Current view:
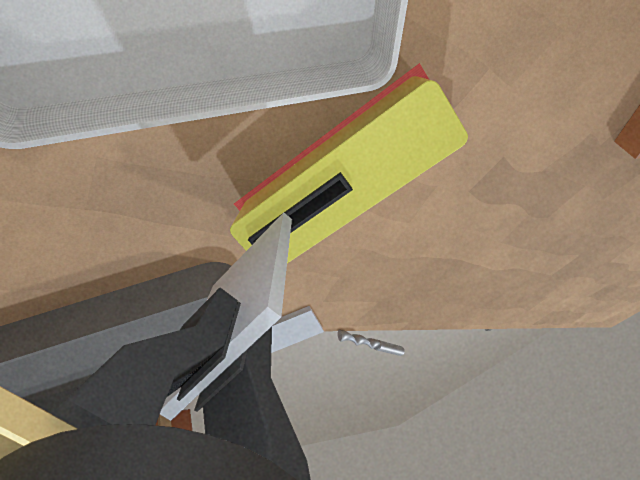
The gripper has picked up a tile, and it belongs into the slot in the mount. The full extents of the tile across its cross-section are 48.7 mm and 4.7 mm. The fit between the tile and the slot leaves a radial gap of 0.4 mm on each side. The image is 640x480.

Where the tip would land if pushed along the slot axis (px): (254, 245)
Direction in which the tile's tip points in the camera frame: [-0.03, -0.39, 0.92]
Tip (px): (251, 253)
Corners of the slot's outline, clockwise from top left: (252, 241), (339, 179), (347, 189), (260, 249)
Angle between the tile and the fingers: 0.0°
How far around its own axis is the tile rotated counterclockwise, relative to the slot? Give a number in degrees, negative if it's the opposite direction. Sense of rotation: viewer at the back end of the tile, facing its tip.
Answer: 9.4
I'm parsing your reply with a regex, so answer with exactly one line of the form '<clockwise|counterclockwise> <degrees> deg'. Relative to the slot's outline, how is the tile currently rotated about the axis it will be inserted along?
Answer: counterclockwise 9.4 deg
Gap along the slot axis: 8.2 mm
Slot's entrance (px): (298, 216)
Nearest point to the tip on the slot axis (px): (296, 223)
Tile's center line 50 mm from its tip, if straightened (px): (223, 321)
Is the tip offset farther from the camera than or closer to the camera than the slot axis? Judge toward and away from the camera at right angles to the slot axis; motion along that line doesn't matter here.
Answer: Farther
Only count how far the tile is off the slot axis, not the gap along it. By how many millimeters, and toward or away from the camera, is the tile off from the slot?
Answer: 20.5 mm away from the camera.
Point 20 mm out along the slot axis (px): (294, 234)
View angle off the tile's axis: 26.1°
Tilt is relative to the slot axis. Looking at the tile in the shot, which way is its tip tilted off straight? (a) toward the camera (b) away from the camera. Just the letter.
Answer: b
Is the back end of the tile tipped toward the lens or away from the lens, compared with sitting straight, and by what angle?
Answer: Toward the lens, 3.0°
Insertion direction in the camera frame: [0.03, -0.42, 0.91]
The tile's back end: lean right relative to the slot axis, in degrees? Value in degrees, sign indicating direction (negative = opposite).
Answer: 2.4
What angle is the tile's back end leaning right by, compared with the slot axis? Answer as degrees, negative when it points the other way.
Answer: 2.4
